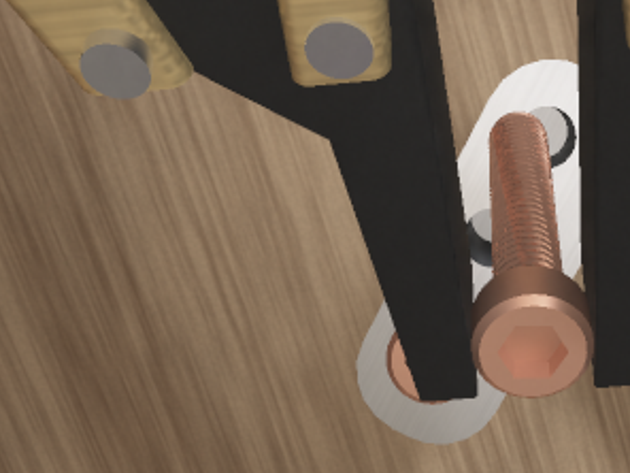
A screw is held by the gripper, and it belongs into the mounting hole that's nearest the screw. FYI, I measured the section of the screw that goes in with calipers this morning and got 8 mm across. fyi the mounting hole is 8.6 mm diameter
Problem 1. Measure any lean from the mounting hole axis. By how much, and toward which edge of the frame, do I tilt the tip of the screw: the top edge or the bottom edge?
22° toward the bottom edge
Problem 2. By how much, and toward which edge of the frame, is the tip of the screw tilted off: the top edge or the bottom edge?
22° toward the top edge
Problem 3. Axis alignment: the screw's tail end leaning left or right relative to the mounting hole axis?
right
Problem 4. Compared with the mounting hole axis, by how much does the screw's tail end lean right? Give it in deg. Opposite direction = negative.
2
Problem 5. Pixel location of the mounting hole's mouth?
(546, 137)
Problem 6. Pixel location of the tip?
(518, 138)
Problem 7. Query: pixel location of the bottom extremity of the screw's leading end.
(517, 165)
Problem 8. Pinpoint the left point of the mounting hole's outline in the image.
(516, 137)
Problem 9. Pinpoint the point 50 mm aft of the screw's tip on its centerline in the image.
(532, 347)
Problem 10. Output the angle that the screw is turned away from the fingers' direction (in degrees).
70°
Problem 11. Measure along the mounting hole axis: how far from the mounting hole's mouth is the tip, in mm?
Can't tell exactly when looking along the axis: about 5 to 23 mm. A look from the side would settle it.
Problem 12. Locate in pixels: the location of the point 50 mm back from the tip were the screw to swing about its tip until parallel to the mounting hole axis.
(518, 156)
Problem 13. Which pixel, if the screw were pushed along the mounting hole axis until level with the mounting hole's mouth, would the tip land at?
(518, 136)
